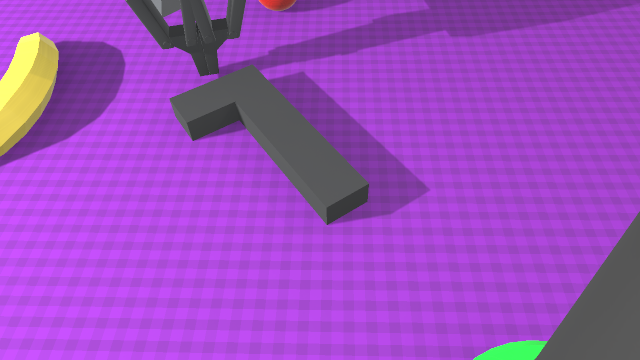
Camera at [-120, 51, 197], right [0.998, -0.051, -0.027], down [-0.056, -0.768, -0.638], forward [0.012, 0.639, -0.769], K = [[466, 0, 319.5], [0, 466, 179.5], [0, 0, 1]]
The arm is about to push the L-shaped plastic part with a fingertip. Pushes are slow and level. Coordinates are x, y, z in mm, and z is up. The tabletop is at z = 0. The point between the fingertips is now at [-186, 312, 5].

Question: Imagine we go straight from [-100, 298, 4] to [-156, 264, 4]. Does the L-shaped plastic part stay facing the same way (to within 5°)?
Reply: No.
